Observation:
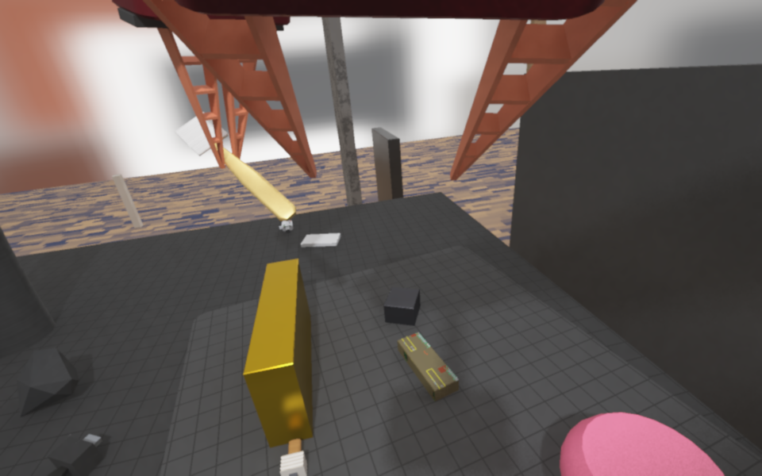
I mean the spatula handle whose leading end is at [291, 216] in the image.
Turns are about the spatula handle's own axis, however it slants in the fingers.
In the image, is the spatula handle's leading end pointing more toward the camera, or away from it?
Toward
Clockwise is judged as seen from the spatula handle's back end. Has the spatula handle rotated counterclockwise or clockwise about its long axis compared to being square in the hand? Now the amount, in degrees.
Clockwise, 29°
